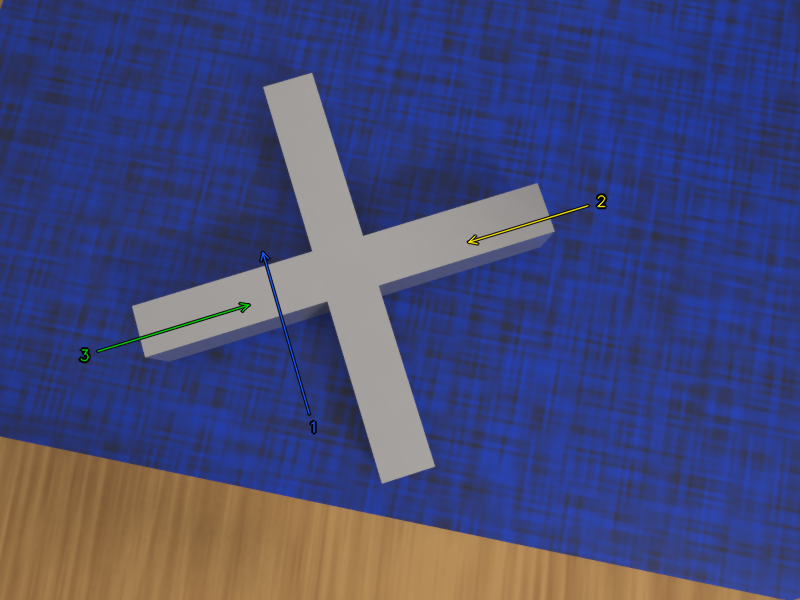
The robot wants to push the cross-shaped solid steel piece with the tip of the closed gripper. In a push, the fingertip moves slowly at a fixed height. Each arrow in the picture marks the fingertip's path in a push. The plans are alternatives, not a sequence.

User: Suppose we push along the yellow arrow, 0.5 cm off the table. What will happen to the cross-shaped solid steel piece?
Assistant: It slides along with almost no turn.

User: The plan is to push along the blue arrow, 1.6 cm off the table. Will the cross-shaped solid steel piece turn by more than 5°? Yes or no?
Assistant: Yes
